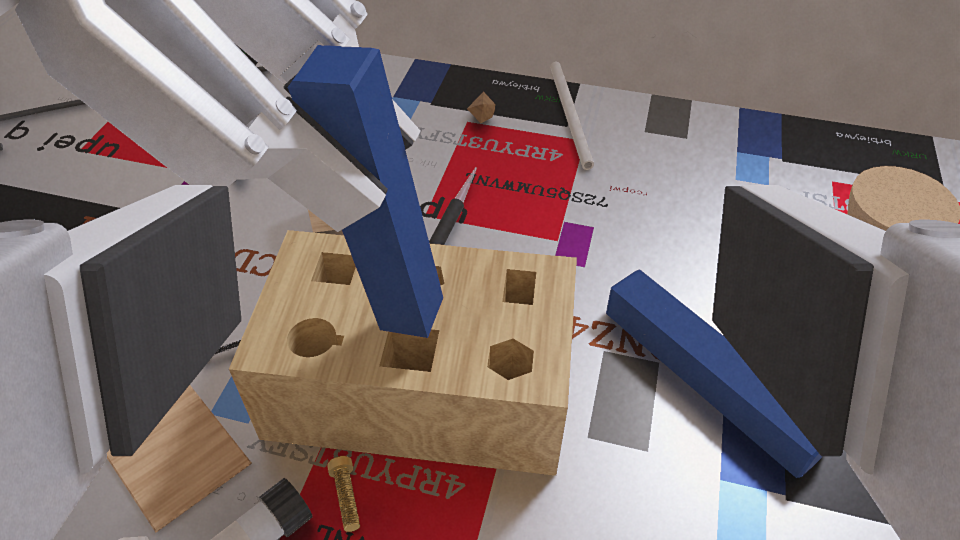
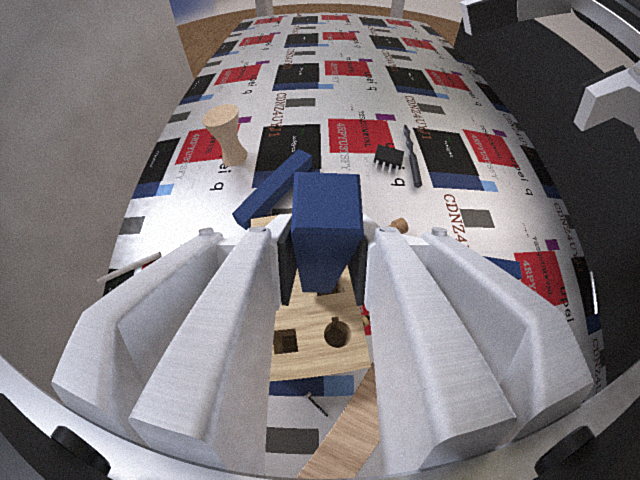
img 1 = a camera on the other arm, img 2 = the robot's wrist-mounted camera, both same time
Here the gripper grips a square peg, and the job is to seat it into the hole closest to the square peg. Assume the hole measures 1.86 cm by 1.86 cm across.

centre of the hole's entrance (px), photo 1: [409, 347]
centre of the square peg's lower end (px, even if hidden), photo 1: [412, 315]
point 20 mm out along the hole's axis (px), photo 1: [406, 313]
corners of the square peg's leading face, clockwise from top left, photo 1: [399, 295], [440, 301], [426, 336], [384, 330]
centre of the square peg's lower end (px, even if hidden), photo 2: [316, 279]
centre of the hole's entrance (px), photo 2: [328, 281]
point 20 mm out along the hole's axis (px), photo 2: [329, 271]
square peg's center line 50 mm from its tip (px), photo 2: [319, 258]
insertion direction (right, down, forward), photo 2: [0.00, 0.44, 0.90]
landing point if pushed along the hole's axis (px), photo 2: [317, 282]
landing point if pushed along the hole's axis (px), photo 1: [414, 330]

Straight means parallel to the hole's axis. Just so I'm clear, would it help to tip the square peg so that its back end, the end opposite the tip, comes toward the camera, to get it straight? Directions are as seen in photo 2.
No

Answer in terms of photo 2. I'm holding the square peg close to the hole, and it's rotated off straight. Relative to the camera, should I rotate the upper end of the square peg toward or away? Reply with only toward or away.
away

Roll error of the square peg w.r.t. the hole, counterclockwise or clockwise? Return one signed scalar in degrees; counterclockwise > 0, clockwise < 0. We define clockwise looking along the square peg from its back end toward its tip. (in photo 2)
-8

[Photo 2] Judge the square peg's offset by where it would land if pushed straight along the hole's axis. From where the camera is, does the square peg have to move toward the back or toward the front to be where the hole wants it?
back

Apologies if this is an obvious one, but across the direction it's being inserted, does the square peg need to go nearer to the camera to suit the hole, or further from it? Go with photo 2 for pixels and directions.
further

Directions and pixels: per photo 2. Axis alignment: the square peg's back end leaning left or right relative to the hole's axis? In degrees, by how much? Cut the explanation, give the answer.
right, 3°

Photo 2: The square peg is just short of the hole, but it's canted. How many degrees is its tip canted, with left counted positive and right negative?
+3°
